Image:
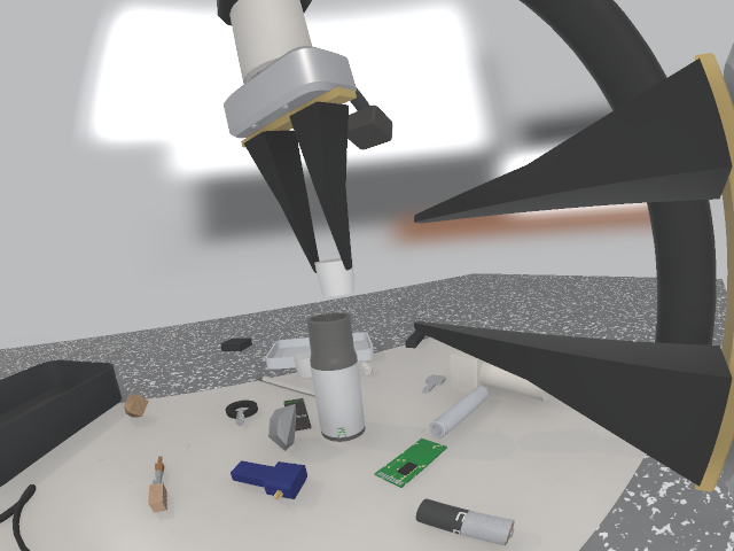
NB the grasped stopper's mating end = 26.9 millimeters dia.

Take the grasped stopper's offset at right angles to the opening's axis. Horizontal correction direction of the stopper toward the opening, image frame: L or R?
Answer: L
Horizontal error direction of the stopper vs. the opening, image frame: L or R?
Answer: R
